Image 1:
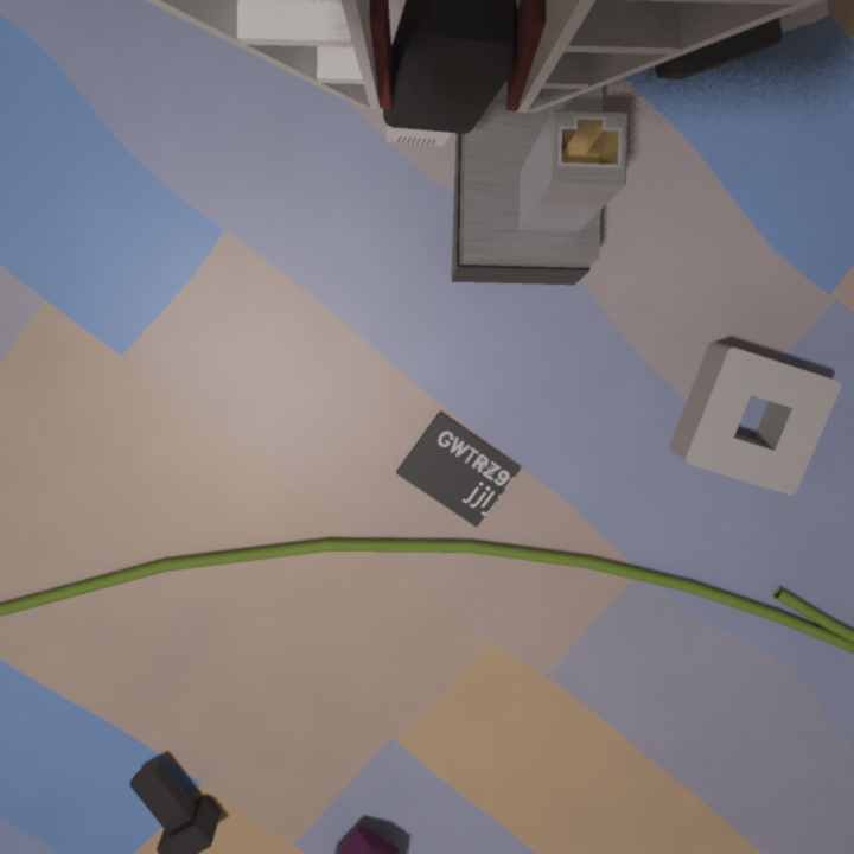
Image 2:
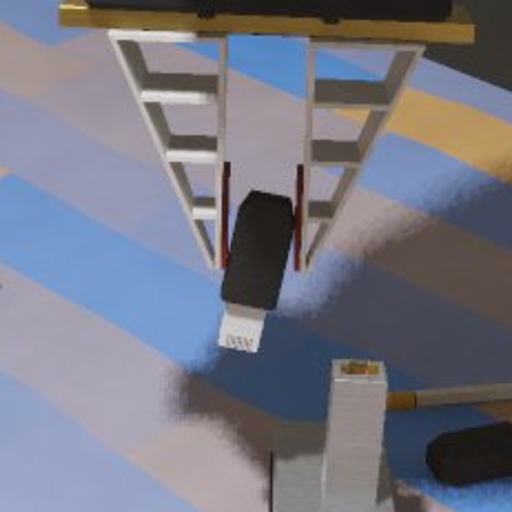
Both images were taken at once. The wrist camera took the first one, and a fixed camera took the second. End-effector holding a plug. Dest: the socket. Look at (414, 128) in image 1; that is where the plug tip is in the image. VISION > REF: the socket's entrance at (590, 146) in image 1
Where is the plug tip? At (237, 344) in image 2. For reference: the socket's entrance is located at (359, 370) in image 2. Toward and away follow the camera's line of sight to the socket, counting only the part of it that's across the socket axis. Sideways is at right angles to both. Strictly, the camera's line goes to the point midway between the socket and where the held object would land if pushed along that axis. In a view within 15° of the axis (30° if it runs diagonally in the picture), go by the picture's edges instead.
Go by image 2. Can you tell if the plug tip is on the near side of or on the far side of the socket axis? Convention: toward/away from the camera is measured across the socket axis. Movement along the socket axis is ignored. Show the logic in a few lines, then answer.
Image 2: tip at (237, 344), socket at (359, 370)
Image 1: tip at (414, 128), socket at (590, 146)
Let g be the gap along the axis, d the offset away from image 2's camera, and s the offset to the right in image 2
s ≈ -37.3 mm
In image 2 it looks 4.0 mm out along the axis: 0.91 g + 0.41 d + 0.02 s = 4.0
In image 1 it looks -17.3 mm out along the axis: 0.4 g + 0.77 d + 0.5 s = -17.3
Solving: g = 5.8 mm, d = -1.2 mm
So: near side

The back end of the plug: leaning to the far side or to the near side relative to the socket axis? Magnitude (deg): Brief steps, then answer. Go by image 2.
Tip at (237, 344)
30 mm back along its center line: (258, 252)
If it were straight, that would be at (244, 250)
The difference has a component of 0.1 px to the far side
At about 1.2 px/mm, that's 0.1 / 1.2 = 0.1 mm
Its back end leans asin(0.1 / 30) = 0° that way
So: 0°

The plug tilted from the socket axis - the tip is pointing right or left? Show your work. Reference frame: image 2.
Tip at (237, 344)
30 mm back along its center line: (258, 252)
If it were straight, that would be at (244, 250)
The difference has a component of 14.3 px right
At about 3.41 px/mm, that's 14.3 / 3.41 = 4.2 mm
Its back end leans asin(4.2 / 30) = 8° that way, so its tip points left
So: left

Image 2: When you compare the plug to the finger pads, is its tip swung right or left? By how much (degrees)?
10° left

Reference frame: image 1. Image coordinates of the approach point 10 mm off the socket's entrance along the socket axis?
(603, 129)

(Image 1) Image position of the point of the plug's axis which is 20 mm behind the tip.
(434, 87)

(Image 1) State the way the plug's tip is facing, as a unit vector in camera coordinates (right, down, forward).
[-0.19, -0.02, 0.98]

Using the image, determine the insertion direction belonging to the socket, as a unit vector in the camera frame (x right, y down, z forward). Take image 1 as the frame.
[-0.05, -0.01, 1.00]

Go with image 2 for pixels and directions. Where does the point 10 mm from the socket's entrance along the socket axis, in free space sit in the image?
(362, 339)

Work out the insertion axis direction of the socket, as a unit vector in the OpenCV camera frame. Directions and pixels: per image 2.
[-0.09, 0.96, 0.28]

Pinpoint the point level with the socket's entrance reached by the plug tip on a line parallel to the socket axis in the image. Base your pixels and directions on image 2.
(236, 361)

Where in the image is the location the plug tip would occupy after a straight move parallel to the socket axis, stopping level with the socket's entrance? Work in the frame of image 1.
(413, 138)
